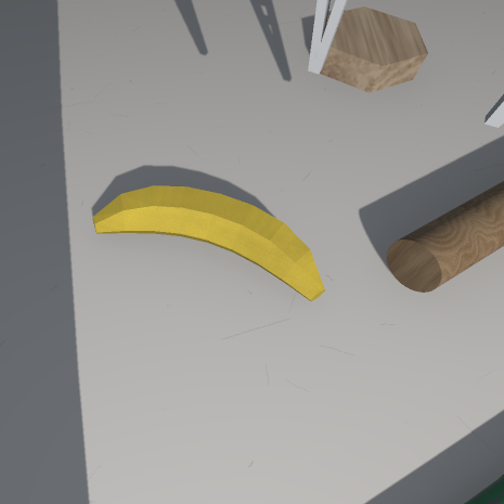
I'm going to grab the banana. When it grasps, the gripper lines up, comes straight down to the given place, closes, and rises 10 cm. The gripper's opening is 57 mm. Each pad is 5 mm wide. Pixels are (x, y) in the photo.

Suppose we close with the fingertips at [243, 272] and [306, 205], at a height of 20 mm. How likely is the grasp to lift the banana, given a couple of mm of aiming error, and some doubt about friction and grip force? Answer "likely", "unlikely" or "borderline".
borderline
